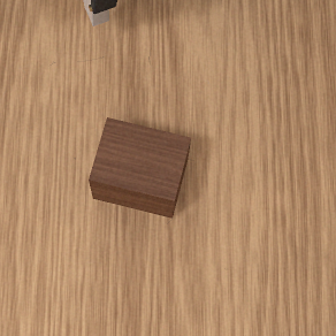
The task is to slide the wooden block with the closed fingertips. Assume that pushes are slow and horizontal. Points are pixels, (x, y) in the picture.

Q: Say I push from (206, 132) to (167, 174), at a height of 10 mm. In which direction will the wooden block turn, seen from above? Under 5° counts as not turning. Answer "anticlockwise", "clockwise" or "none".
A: clockwise
